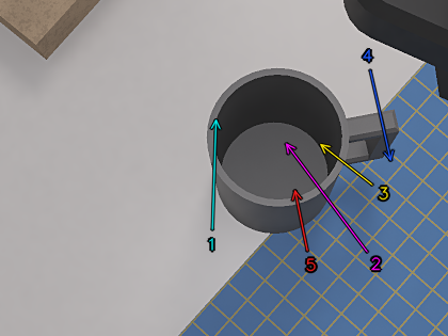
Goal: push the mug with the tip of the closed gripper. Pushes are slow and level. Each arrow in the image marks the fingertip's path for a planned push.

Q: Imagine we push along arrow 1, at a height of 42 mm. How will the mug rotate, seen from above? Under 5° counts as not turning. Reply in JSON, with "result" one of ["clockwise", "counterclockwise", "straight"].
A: {"result": "clockwise"}
